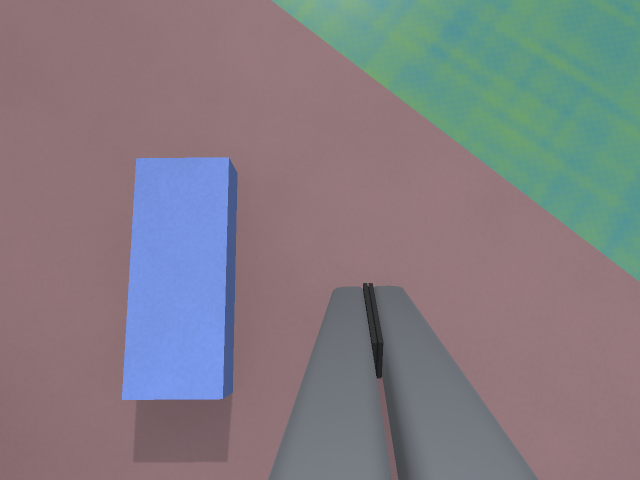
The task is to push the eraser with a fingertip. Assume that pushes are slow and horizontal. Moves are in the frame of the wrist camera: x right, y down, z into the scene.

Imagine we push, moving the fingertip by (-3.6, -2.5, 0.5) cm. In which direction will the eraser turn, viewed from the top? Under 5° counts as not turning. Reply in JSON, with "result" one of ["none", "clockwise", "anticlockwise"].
{"result": "anticlockwise"}
